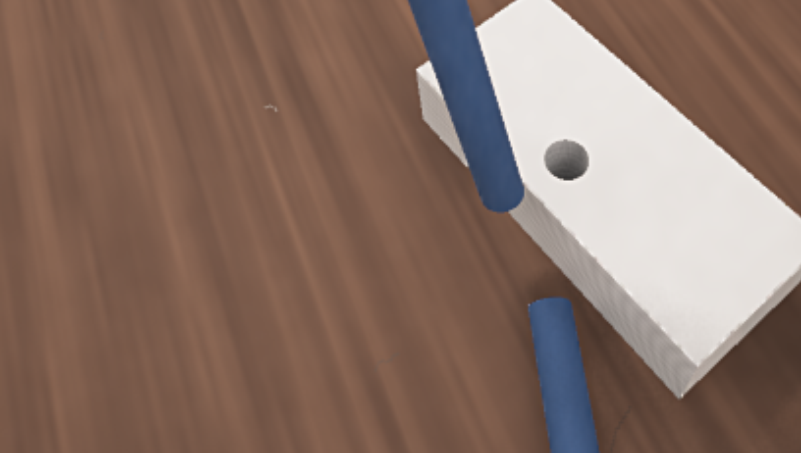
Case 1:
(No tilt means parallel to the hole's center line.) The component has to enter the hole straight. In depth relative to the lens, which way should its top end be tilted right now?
Toward the lens
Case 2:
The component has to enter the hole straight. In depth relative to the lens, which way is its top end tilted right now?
Away from the lens
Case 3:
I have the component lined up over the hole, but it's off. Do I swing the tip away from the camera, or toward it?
Away from the camera.
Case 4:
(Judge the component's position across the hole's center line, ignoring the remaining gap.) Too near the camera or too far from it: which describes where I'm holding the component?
Too near the camera.
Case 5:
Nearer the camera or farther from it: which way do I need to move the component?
Farther from it.
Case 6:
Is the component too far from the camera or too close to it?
Too close to the camera, by 11 mm.
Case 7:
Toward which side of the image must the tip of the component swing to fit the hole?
Left
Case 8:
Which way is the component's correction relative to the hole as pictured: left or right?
Right
